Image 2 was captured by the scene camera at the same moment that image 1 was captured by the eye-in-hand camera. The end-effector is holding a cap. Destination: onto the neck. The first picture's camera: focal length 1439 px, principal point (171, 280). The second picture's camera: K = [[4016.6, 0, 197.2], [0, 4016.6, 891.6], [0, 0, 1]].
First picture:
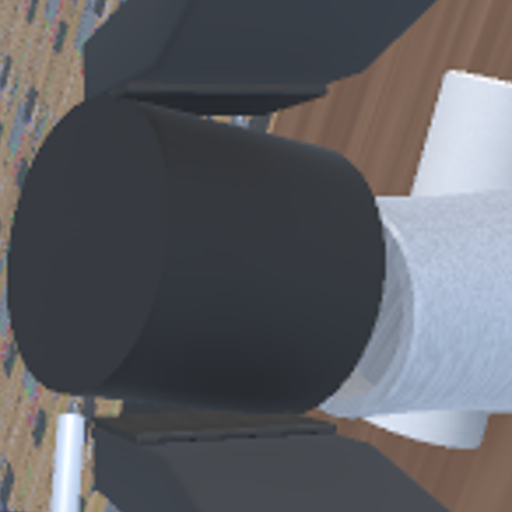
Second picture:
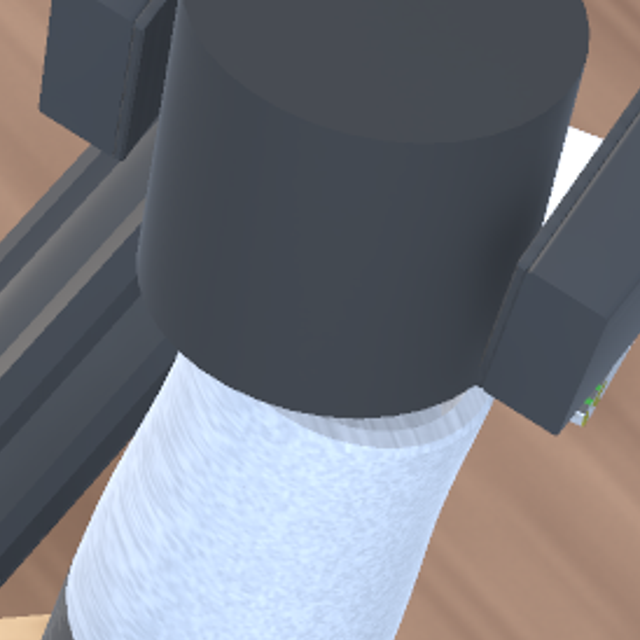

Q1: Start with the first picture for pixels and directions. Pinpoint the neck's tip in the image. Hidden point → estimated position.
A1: (338, 307)
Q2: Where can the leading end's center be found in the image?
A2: (291, 280)
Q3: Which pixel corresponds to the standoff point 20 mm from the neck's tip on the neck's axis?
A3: (195, 314)
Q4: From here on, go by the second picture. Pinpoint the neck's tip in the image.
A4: (354, 331)
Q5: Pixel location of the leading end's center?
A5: (327, 284)
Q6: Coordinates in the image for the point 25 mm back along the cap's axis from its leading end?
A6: (379, 37)
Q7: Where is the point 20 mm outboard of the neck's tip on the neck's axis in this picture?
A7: (431, 161)
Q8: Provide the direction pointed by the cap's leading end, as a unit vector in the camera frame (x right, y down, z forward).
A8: [-0.13, 0.62, 0.77]
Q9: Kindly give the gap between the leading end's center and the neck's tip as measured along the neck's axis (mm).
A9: 5 mm
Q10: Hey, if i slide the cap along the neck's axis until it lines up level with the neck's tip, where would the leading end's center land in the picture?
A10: (309, 325)
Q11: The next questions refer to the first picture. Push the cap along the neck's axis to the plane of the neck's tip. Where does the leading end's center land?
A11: (325, 279)
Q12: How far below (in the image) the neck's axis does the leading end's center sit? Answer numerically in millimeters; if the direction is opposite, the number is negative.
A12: -3
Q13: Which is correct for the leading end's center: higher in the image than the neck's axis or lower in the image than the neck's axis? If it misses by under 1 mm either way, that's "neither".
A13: higher
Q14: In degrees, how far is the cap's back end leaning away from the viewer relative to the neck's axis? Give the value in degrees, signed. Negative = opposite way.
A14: -1
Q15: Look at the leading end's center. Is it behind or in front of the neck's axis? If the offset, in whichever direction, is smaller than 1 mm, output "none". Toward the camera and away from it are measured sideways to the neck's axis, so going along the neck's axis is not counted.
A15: behind
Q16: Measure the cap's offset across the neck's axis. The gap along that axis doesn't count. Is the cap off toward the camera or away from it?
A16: away
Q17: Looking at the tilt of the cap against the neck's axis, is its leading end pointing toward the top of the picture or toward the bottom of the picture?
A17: down
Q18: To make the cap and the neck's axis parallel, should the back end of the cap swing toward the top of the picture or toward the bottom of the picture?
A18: down
